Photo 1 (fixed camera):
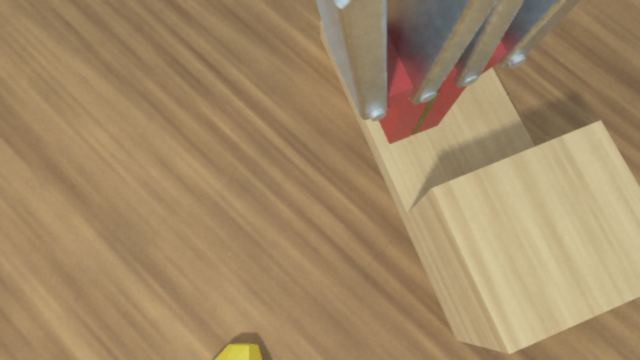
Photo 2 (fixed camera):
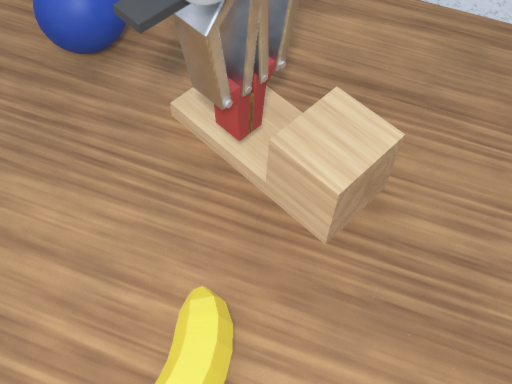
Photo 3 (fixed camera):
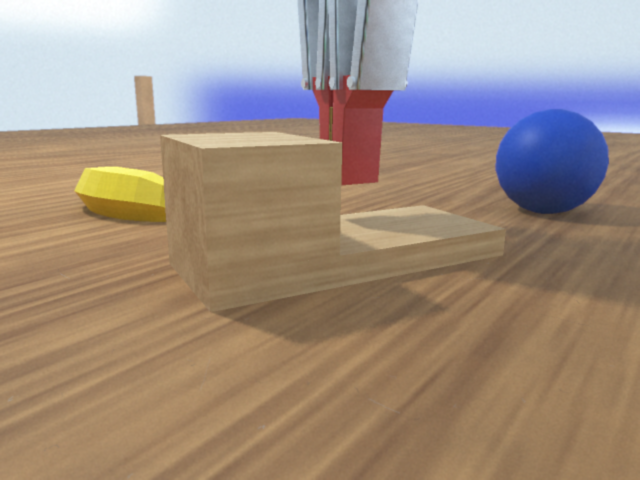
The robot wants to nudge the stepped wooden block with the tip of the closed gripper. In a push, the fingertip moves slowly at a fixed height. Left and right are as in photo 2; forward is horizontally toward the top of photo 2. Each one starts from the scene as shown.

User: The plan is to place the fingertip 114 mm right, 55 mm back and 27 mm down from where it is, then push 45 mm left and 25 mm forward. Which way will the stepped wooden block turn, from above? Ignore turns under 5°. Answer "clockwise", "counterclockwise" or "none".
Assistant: none

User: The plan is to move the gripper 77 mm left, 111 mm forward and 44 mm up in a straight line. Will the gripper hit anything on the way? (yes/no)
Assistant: no

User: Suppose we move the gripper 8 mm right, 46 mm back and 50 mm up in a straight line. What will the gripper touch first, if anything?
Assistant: Nothing

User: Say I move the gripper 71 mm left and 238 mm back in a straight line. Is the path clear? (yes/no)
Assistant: yes

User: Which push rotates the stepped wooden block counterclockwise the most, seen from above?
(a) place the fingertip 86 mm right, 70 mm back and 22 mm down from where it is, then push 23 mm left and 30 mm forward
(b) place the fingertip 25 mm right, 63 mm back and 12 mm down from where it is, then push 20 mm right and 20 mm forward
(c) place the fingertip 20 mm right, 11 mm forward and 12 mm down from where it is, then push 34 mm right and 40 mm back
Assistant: (b)

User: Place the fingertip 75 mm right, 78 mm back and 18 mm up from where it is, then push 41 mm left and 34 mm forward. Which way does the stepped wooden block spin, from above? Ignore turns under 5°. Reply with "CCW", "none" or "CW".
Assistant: CW
